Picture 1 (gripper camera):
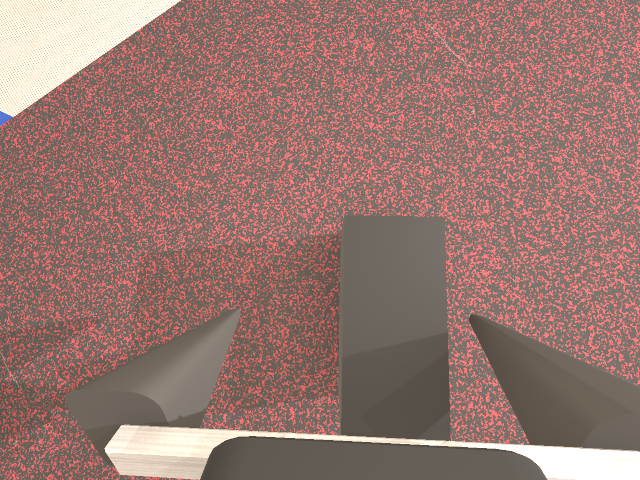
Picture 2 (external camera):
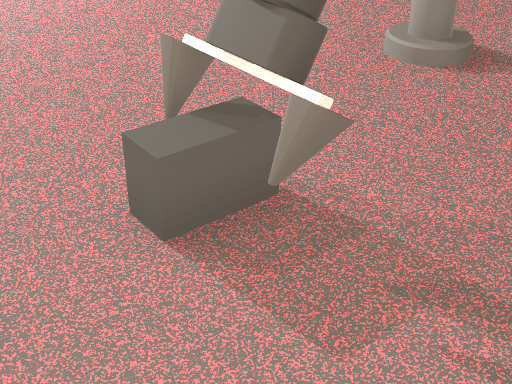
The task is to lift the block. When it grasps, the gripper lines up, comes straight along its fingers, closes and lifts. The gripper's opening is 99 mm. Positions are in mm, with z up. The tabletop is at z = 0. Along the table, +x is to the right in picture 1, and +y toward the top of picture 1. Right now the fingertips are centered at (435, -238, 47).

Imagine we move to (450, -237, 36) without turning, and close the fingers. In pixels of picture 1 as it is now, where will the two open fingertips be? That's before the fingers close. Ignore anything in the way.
(279, 305) and (490, 310)

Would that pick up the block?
Yes.

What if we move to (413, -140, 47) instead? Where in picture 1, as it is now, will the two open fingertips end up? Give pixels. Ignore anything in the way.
(205, 107) and (409, 102)
